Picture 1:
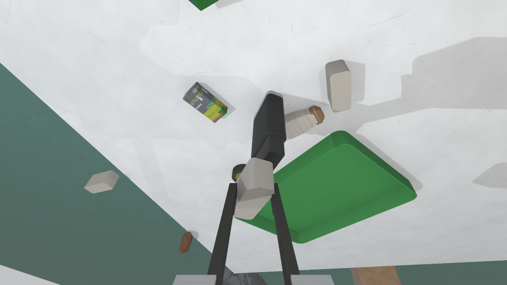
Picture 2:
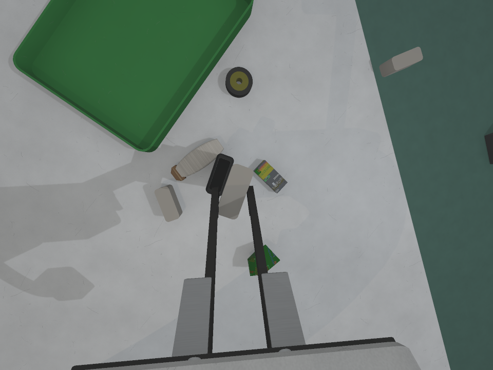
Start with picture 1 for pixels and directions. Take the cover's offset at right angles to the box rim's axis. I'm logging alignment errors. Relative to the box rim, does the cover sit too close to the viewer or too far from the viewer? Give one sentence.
It sits too close to the viewer.
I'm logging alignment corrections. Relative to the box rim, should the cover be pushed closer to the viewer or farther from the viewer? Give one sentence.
It should be pushed farther from the viewer.
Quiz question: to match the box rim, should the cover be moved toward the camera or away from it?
Away from it
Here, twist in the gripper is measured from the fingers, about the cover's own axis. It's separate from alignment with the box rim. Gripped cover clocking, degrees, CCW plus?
-22.1°
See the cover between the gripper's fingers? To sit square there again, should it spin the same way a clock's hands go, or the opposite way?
It should spin the opposite way to a clock's hands, by 22.1°.
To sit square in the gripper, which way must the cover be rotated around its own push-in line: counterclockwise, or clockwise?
It must be rotated counterclockwise, by 22.1 degrees.
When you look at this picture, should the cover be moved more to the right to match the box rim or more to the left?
right
